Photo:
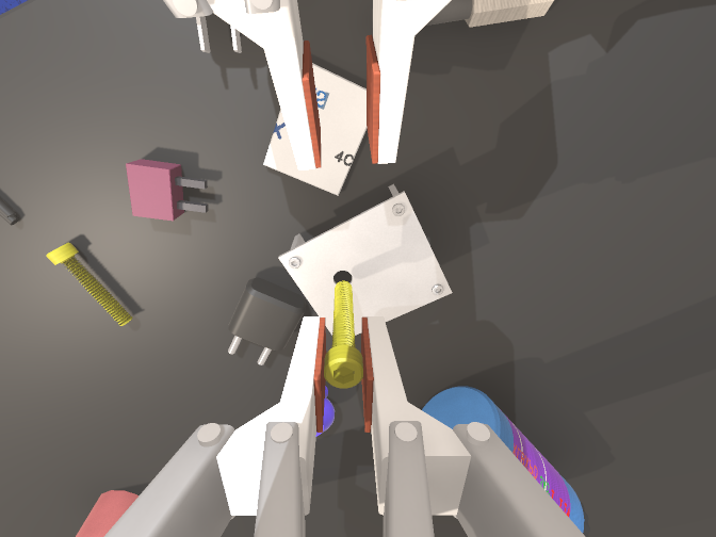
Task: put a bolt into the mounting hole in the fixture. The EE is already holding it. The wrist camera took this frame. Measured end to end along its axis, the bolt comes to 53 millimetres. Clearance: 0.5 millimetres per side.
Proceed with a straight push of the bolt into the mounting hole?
Yes. It's lined up and straight, so push it straight in.

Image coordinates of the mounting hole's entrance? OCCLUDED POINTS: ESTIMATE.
(342, 279)

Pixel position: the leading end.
(343, 288)

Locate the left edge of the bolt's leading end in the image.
(334, 288)

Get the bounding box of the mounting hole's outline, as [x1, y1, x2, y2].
[333, 270, 352, 287]

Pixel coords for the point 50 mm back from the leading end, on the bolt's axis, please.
(343, 368)

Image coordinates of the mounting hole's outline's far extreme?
(342, 287)

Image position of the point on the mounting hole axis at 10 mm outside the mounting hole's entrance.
(342, 289)

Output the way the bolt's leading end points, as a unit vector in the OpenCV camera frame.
[0.00, -0.44, 0.90]

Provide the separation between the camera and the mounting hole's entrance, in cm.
16.0 cm

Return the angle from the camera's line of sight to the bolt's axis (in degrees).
30°

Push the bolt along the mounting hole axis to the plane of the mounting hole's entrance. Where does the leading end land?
(343, 278)

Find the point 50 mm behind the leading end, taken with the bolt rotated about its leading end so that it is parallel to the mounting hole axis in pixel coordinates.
(343, 368)

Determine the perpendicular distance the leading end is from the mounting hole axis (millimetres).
0 mm
